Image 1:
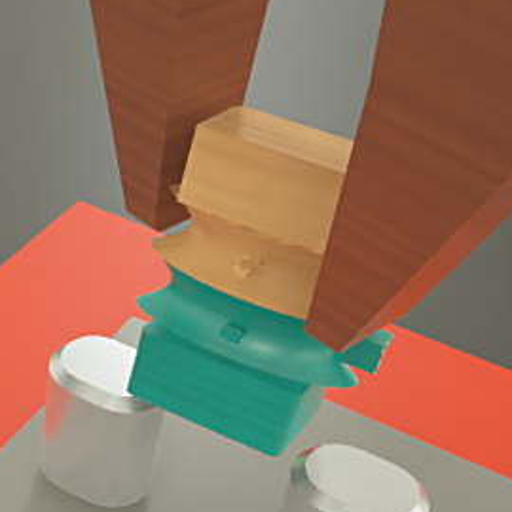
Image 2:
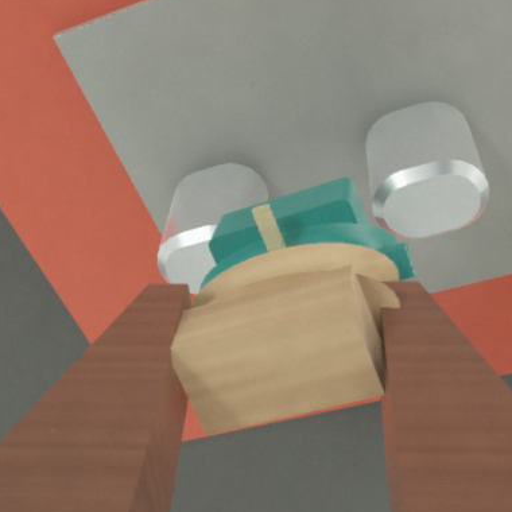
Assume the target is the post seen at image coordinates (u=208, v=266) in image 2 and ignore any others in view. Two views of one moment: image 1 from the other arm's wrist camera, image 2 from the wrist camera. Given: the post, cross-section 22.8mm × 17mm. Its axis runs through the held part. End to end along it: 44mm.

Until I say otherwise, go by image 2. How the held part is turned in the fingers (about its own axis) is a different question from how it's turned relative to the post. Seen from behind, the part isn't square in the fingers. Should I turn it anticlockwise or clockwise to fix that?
clockwise

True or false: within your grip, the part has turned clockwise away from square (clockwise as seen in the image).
False

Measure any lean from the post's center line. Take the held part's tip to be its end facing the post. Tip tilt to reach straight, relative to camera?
11° toward the camera.

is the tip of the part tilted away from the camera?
yes

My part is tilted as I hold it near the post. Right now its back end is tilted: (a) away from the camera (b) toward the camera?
b

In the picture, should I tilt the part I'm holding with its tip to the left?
Yes

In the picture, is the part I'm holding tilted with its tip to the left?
No

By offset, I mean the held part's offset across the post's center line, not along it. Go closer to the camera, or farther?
Farther.

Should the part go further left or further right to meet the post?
left
